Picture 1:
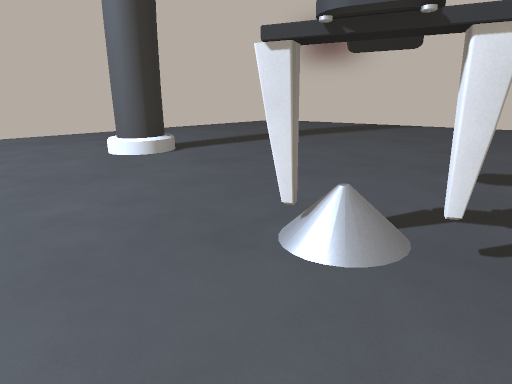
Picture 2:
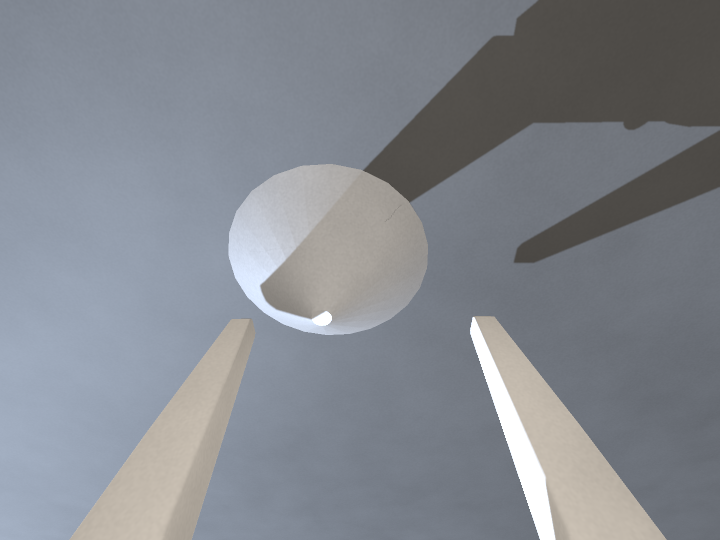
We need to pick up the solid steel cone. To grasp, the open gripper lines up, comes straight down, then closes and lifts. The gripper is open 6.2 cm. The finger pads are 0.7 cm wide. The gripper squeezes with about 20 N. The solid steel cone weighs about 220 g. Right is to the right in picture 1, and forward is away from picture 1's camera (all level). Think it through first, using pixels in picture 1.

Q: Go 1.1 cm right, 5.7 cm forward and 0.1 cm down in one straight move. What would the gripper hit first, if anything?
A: Path of the gripper's tip: (364, 209) to (353, 180)
Height above the table: 1.8 cm to 1.8 cm
Nothing is in the way.
Answer: Nothing
